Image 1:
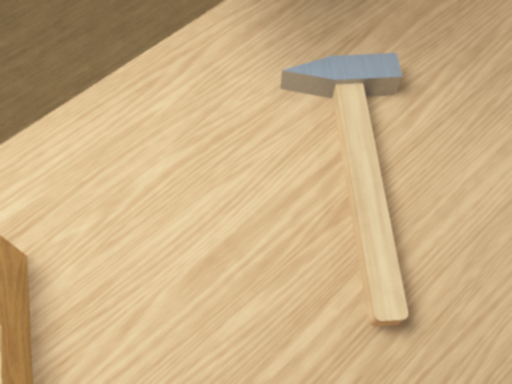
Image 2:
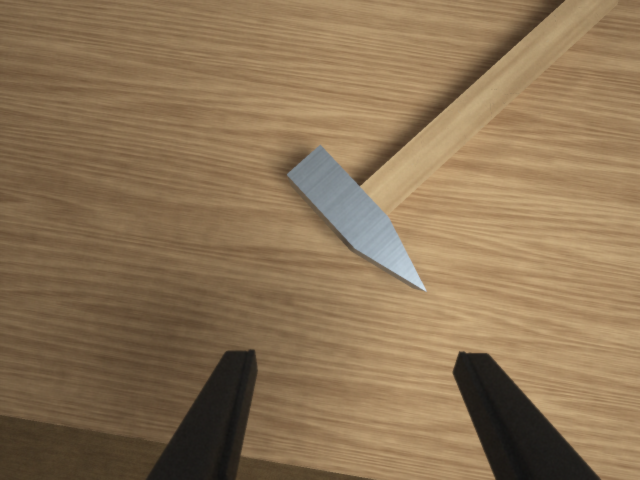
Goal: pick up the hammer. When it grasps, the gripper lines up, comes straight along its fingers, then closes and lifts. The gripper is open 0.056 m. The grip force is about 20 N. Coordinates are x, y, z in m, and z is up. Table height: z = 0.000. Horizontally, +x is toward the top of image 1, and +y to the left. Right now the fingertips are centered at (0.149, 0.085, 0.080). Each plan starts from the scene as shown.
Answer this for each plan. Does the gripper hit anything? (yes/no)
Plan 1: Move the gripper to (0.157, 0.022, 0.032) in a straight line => no
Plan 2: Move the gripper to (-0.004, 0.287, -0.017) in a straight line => yes
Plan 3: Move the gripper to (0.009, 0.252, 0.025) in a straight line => no
